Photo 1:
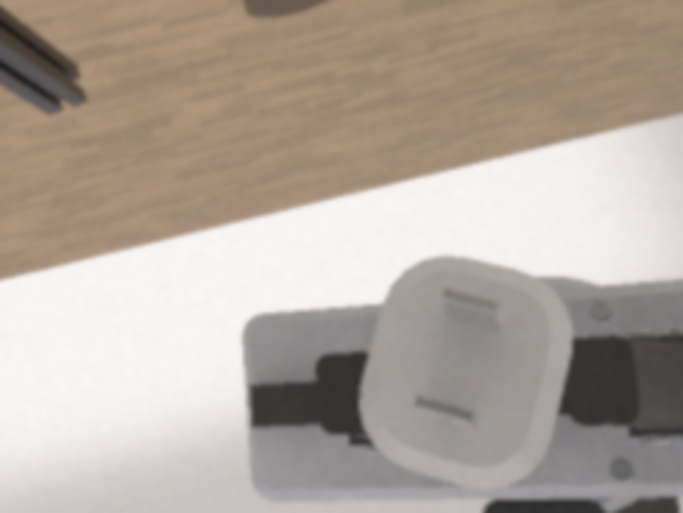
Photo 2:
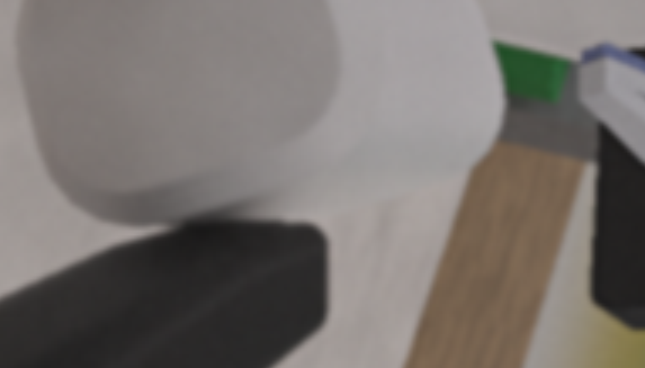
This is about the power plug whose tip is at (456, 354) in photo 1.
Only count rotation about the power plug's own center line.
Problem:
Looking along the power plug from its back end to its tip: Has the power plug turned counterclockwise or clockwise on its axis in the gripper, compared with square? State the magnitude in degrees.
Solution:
Counterclockwise, 19°
